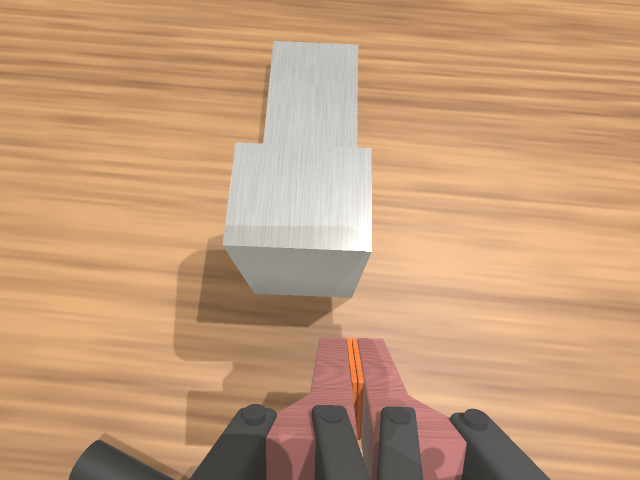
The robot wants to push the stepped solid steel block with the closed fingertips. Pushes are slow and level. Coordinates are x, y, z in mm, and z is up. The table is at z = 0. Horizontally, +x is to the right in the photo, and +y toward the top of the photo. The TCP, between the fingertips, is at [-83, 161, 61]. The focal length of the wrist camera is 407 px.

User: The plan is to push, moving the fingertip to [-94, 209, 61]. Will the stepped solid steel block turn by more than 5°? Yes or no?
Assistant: No

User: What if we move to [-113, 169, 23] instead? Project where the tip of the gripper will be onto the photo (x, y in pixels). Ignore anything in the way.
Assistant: [263, 345]

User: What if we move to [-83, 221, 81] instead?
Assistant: [350, 145]
